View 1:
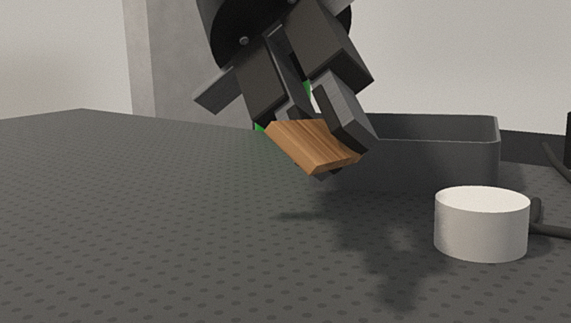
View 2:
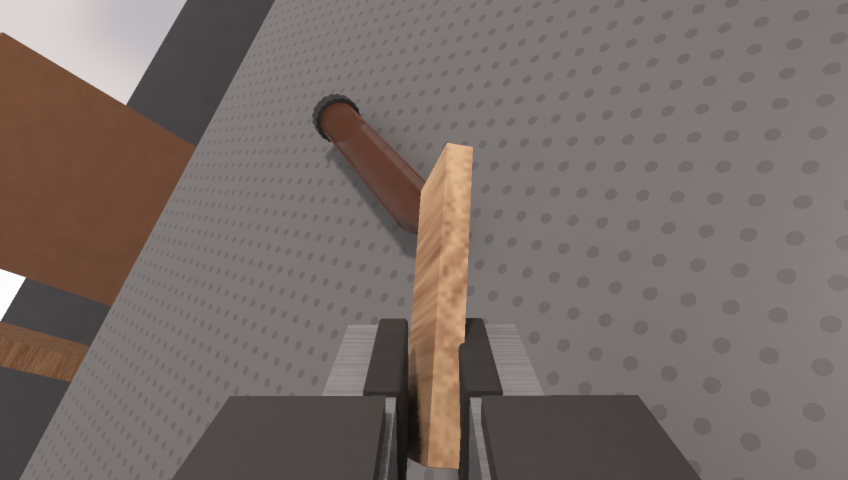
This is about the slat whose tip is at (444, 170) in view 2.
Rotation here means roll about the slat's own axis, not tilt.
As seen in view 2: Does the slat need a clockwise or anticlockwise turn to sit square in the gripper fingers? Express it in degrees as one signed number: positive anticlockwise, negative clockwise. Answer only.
13

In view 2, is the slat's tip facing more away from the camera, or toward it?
away
